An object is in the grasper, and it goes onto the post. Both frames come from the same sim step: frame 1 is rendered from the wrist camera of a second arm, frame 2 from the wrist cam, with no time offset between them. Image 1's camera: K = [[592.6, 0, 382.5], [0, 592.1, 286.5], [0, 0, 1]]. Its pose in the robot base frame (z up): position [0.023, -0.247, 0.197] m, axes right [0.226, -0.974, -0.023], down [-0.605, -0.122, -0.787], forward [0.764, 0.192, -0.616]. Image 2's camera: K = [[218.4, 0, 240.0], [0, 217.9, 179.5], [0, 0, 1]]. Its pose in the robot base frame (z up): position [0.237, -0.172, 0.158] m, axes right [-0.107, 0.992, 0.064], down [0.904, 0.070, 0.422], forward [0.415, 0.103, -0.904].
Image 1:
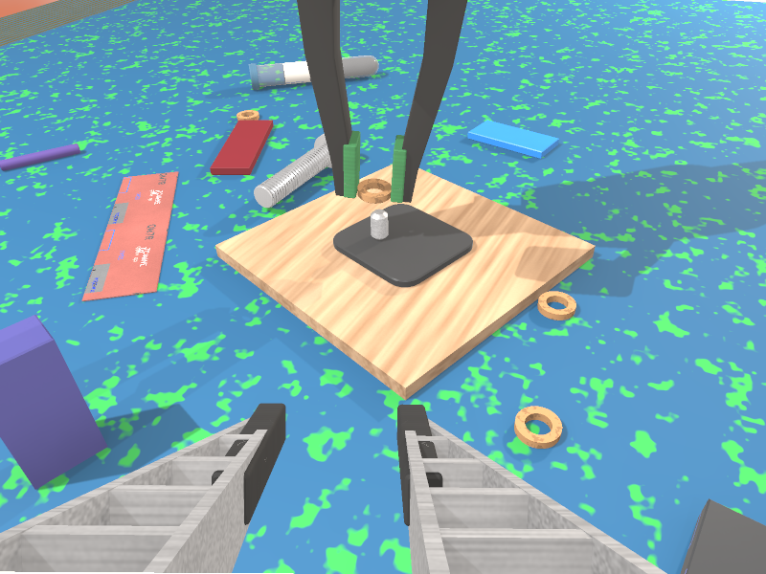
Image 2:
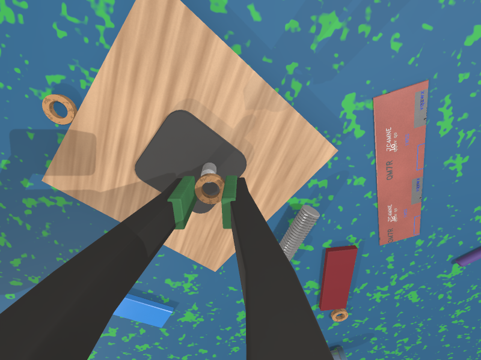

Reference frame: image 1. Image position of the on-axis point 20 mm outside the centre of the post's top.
(377, 179)
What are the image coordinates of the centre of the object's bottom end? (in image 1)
(374, 194)
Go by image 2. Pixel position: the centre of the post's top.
(208, 177)
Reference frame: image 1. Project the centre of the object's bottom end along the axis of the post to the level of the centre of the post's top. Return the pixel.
(375, 209)
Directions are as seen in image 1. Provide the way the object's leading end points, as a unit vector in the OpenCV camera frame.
[-0.04, 0.74, 0.67]
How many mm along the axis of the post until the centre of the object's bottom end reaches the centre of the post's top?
9.5 mm
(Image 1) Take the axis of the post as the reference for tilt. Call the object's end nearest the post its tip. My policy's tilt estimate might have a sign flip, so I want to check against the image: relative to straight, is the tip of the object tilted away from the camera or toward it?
The tip is tilted away from the camera.
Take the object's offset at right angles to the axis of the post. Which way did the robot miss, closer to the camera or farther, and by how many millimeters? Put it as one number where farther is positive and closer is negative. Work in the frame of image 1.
+2.8 mm
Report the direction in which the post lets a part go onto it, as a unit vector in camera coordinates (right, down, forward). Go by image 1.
[0.02, 0.79, 0.62]
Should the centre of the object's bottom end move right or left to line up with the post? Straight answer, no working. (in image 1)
right
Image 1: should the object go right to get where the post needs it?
yes
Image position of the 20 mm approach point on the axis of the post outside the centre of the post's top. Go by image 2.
(205, 192)
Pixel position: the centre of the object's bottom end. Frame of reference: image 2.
(211, 187)
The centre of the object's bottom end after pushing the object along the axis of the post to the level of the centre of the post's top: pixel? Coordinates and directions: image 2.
(212, 180)
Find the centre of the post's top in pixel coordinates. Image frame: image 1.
(379, 211)
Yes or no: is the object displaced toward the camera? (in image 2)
No
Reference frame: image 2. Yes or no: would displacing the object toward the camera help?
Yes
